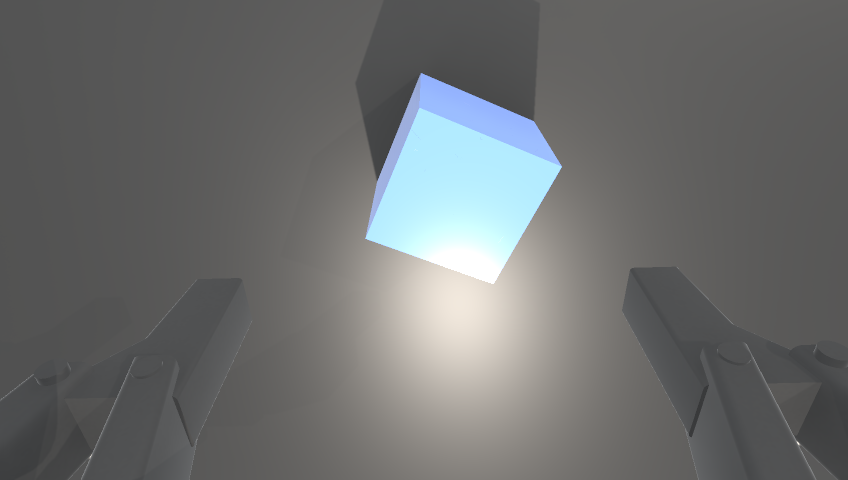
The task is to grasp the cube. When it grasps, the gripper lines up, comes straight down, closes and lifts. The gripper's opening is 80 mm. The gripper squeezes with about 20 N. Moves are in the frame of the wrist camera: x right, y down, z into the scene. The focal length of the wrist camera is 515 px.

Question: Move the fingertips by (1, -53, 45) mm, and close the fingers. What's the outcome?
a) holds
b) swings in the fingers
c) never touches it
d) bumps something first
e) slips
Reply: e
